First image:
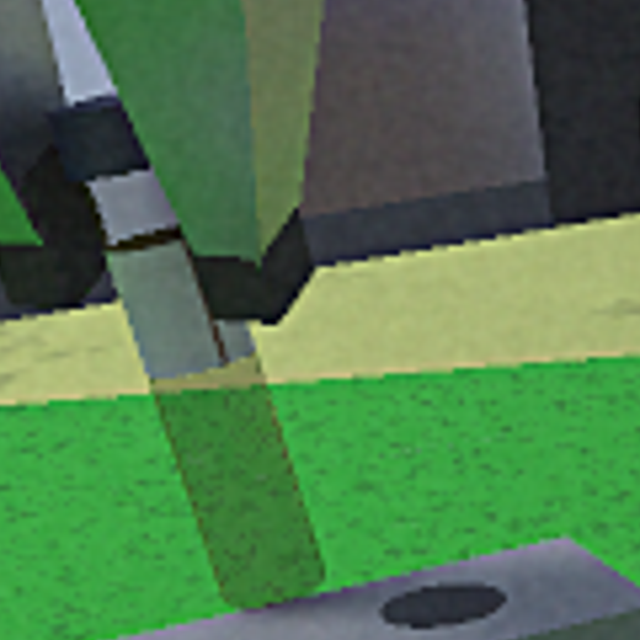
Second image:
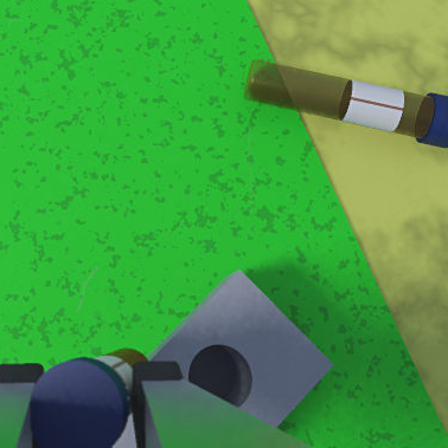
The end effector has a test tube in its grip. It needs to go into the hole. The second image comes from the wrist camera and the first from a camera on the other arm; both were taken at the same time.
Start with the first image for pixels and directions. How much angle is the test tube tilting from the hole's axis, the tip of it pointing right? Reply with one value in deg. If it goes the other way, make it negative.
7

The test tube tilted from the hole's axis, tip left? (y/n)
No

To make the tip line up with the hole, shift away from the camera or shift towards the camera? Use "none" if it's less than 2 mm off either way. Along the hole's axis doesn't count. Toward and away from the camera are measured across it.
Towards

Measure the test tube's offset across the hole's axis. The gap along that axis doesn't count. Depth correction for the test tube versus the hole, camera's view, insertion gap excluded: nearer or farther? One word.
nearer

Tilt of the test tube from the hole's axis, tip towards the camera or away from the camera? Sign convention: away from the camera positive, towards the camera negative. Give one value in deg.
-2

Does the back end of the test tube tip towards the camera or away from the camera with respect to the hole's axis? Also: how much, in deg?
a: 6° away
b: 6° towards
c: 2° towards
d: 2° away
d
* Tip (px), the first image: (276, 591)
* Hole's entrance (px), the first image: (443, 605)
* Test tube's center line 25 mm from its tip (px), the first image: (209, 385)
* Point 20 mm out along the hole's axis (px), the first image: (416, 436)
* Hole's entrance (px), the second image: (220, 377)
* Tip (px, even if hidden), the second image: (127, 375)
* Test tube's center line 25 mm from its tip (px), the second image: (109, 388)
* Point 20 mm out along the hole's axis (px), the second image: (231, 385)
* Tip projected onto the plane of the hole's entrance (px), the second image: (127, 375)
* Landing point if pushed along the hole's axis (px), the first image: (278, 598)
